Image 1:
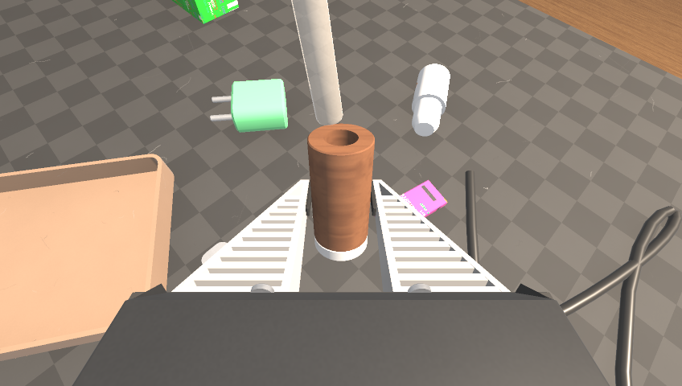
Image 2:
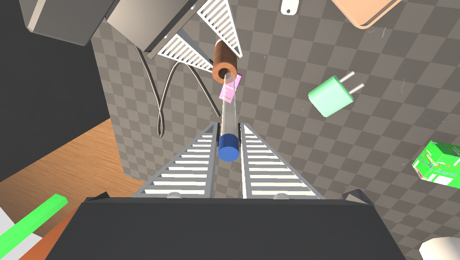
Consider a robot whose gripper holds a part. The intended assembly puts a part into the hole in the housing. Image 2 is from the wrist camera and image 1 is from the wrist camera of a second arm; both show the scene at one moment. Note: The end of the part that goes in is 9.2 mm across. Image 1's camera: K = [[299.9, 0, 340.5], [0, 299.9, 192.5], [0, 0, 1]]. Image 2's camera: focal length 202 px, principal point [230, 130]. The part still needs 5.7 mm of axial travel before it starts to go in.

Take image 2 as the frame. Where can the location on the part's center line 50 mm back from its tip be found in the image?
[229, 105]
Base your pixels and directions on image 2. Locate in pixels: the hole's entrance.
[224, 73]
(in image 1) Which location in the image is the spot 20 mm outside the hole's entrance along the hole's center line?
[341, 77]
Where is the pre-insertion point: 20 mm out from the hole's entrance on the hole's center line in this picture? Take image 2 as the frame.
[224, 86]
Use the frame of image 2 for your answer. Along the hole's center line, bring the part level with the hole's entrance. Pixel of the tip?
[229, 73]
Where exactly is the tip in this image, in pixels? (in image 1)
[329, 118]
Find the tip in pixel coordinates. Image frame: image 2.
[229, 76]
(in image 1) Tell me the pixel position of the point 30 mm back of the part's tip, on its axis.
[313, 21]
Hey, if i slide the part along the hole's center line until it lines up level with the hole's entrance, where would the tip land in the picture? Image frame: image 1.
[330, 133]
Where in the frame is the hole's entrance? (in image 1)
[341, 137]
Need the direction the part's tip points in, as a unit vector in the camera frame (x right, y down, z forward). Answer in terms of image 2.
[0.00, -0.62, 0.79]
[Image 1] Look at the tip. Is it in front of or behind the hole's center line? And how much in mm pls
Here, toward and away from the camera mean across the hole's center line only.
behind, 2.7 mm
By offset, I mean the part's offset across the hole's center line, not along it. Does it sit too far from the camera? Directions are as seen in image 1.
Yes.
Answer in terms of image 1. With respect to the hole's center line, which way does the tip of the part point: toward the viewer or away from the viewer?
away
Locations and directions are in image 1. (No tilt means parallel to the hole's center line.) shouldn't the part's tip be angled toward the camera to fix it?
yes
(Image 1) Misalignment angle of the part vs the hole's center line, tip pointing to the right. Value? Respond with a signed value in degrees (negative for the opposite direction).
7
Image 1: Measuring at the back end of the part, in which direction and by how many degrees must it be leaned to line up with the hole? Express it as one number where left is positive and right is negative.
-7°
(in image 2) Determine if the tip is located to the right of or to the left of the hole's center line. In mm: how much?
right, 4.6 mm
